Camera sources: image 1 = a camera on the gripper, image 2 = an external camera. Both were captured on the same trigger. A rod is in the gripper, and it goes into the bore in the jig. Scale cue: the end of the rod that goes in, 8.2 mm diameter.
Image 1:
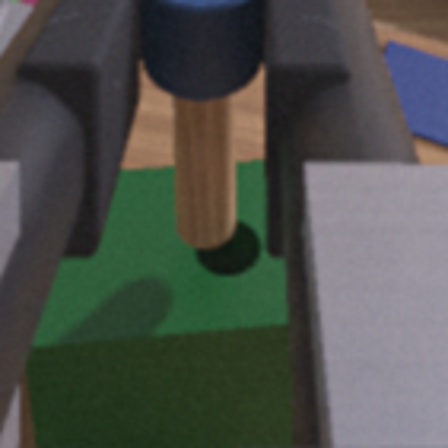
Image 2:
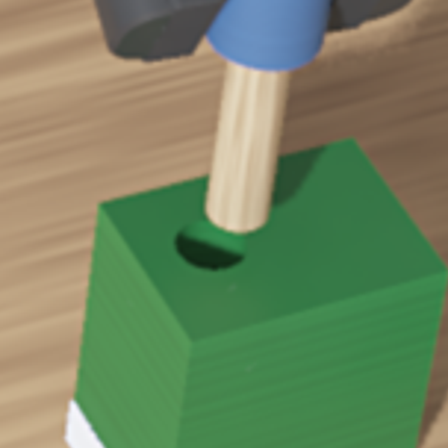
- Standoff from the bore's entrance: 5.0 mm
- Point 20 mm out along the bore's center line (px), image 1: (228, 148)
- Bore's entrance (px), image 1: (228, 247)
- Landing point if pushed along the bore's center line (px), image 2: (233, 239)

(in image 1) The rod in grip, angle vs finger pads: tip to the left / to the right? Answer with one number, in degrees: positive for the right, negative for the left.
0
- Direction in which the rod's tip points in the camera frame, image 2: [-0.21, 0.74, 0.63]
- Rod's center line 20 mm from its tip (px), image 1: (204, 123)
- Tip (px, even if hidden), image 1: (205, 225)
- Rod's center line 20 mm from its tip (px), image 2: (254, 100)
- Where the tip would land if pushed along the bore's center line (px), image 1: (205, 248)
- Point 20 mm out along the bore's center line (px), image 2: (227, 134)
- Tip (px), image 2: (237, 212)
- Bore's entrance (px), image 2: (211, 245)
